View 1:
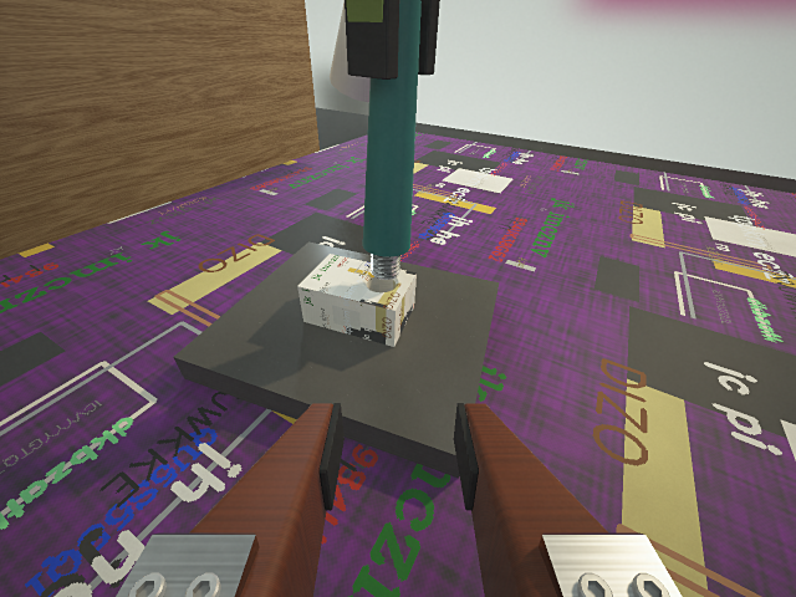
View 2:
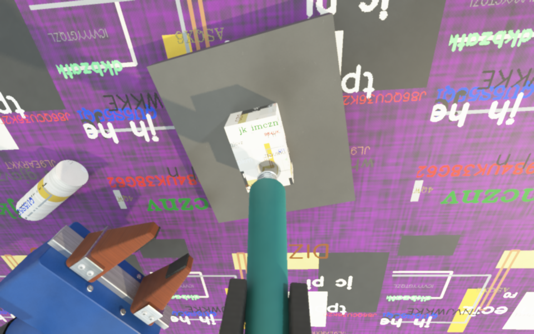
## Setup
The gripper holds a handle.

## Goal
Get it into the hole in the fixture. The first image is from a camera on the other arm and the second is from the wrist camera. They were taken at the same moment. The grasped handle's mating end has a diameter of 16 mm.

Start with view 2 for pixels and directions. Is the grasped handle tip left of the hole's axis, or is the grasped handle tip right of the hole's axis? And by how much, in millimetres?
right, 0.3 mm
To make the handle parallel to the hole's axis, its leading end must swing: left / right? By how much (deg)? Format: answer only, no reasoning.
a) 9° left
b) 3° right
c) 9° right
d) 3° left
b
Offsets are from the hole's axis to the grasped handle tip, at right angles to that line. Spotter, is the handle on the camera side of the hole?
No
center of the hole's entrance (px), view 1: (381, 282)
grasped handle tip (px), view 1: (385, 272)
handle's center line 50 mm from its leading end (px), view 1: (389, 182)
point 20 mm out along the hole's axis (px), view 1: (381, 251)
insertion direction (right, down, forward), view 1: [-0.03, 0.81, 0.59]
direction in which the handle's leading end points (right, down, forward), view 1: [-0.06, 0.83, 0.55]
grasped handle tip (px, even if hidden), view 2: (267, 179)
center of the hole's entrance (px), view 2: (267, 170)
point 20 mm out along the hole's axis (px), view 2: (266, 186)
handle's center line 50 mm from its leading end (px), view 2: (267, 227)
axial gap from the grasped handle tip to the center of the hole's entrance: 7.4 mm
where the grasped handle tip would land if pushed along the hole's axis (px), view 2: (267, 173)
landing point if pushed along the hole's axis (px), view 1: (385, 283)
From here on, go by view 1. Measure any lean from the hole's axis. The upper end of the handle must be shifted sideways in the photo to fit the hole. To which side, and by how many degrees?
Left, 2°
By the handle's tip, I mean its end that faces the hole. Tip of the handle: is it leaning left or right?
Left.
